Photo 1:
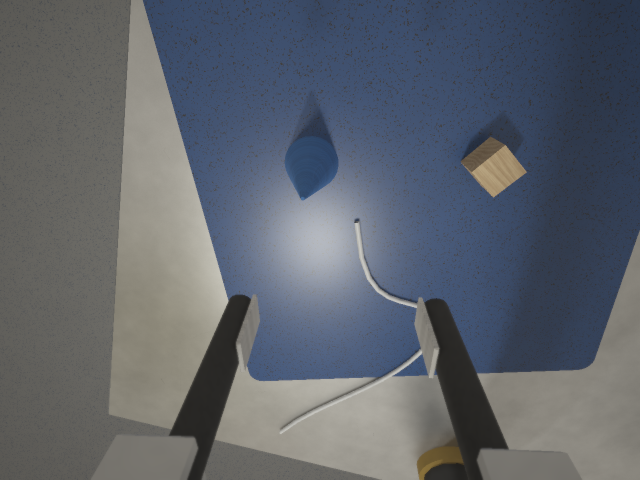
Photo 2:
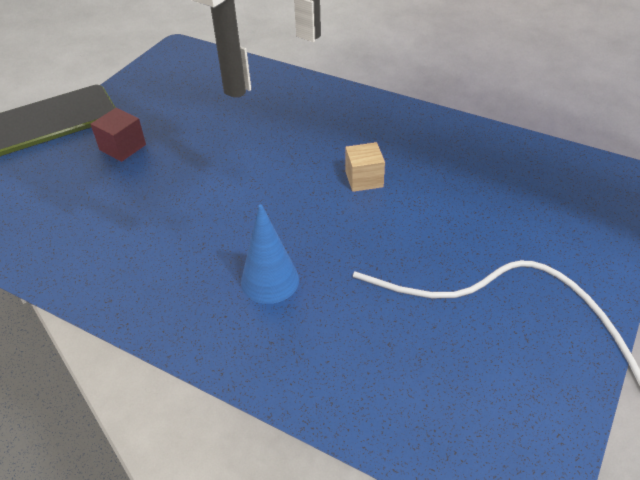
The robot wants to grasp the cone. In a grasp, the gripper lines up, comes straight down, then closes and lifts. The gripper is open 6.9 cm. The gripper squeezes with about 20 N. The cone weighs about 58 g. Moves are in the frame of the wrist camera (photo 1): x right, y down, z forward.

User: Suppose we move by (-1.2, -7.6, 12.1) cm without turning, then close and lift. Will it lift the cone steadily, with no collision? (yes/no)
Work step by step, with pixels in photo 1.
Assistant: Open fingertips: (270, 181) and (358, 181)
Their height above the table: 6.3 cm
Way in: clear.
The fingers overlap it by 2.7 cm from their tips.
Width at the pads: 1.7 cm
Once gripped, the pads press on it about 15° from head-on.
Weight: about 58 g
Center of mass: (309, 171), 0.2 cm horizontally from the middle of where it's gripped
The pads can hold that.
Answer: yes

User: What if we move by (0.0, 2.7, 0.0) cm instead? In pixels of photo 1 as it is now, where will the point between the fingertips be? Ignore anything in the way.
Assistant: (336, 371)

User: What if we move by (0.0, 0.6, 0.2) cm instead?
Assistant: (336, 320)

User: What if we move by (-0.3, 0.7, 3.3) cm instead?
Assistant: (328, 311)

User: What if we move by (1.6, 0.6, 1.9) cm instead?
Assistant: (367, 313)
